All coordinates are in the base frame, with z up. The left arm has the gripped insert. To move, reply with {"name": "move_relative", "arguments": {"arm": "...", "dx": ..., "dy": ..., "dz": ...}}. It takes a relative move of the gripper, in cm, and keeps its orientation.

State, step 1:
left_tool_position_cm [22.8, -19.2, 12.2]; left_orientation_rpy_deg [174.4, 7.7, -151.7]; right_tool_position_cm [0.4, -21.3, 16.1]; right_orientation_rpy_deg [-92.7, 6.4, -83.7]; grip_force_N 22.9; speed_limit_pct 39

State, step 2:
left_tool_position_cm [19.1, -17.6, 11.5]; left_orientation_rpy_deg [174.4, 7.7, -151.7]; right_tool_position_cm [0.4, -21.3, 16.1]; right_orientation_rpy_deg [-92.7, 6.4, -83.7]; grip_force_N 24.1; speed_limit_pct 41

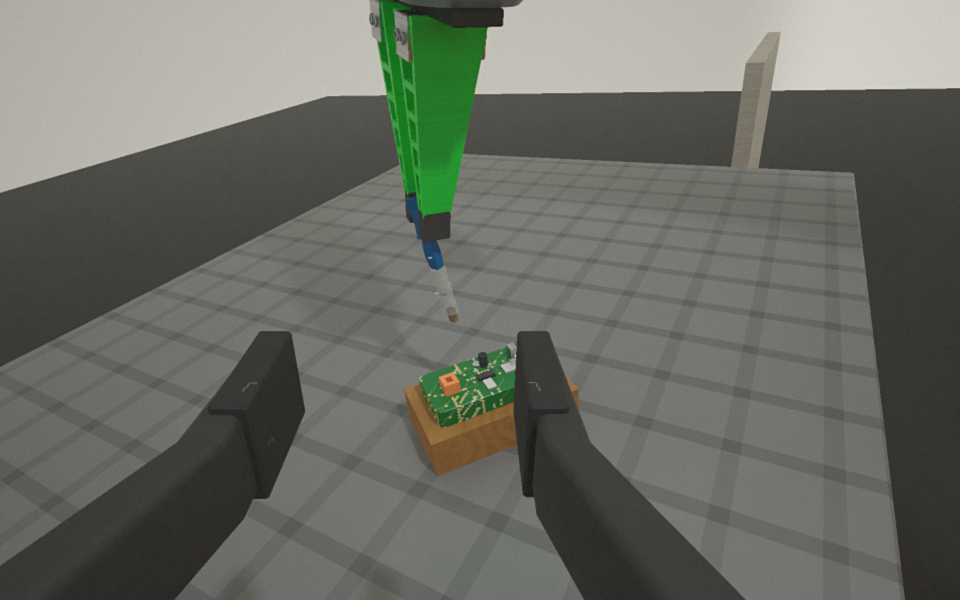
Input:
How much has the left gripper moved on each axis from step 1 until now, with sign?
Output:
[-3.7, 1.6, -0.7]
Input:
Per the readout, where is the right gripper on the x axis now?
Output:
0.4
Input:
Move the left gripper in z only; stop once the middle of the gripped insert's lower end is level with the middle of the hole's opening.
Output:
{"name": "move_relative", "arguments": {"arm": "left", "dx": 0.0, "dy": 0.0, "dz": -1.6}}
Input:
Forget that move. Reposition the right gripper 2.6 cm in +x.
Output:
{"name": "move_relative", "arguments": {"arm": "right", "dx": 2.6, "dy": 0.0, "dz": 0.0}}
